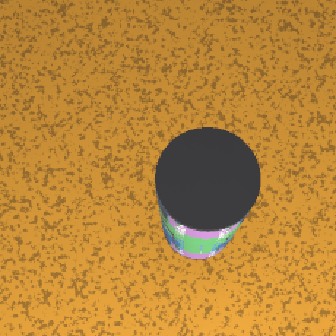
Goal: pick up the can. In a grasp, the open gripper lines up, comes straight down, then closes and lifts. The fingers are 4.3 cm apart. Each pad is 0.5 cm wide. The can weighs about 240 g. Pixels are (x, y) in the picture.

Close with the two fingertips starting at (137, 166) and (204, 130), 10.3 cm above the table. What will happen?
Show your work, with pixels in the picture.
Way in: clear.
Between the pads: nothing. They close 0.2 cm to the side of it.
Answer: The fingers miss it, and close on air.
